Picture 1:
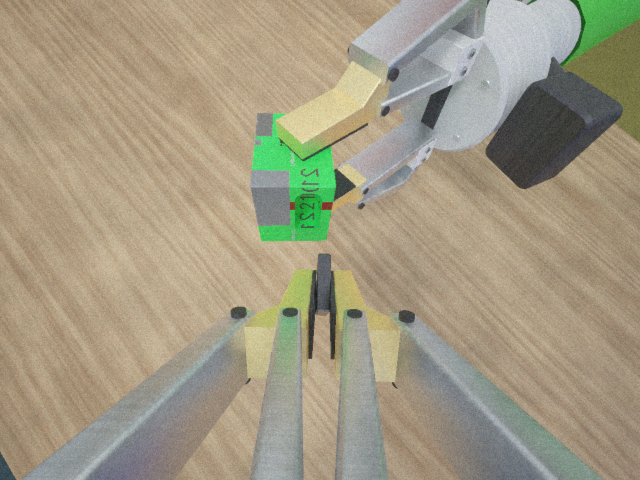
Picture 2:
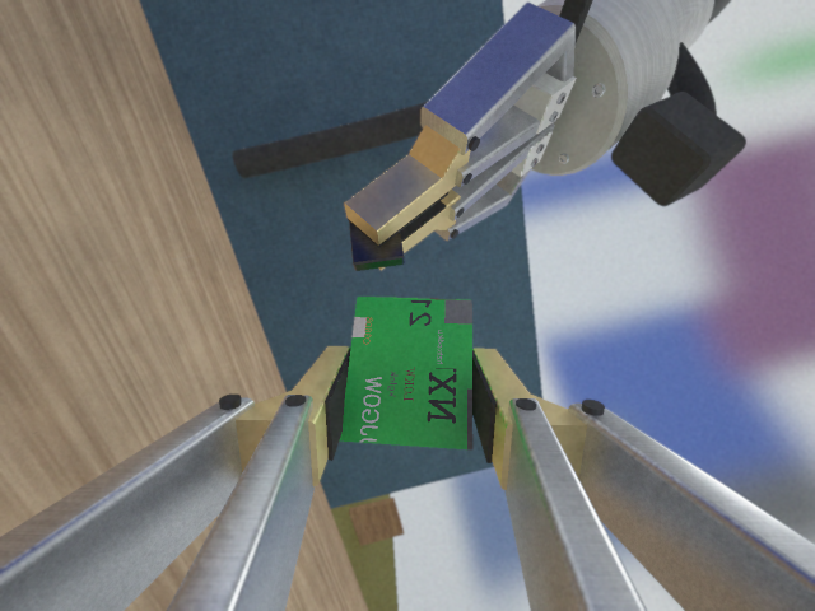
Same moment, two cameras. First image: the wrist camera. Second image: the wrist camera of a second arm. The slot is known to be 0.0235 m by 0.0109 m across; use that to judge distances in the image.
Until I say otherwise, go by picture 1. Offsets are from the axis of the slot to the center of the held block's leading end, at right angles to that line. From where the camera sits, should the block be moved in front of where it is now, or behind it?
in front
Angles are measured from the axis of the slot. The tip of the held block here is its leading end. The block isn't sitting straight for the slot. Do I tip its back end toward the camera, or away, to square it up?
Toward
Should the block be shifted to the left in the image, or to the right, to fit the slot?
It should be shifted to the left.
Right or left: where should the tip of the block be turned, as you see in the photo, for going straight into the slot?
left
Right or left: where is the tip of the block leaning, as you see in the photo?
right
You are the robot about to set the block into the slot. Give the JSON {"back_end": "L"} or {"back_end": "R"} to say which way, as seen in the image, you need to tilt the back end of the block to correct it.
{"back_end": "R"}
